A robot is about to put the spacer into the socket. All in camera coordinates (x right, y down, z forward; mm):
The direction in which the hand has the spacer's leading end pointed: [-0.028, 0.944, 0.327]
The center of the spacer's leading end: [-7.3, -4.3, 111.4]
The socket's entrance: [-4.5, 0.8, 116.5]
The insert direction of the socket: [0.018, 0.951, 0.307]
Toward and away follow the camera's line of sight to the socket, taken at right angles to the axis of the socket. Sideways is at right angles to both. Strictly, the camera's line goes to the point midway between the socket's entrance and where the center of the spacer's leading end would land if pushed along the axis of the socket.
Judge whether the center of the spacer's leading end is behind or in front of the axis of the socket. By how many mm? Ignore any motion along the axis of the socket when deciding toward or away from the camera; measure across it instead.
In front, 3 mm
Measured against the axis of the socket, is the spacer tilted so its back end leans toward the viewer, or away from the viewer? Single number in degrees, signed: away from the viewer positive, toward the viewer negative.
-1
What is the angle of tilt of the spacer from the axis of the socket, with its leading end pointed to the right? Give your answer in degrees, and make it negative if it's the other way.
-3
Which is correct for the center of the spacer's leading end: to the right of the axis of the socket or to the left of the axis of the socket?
Left
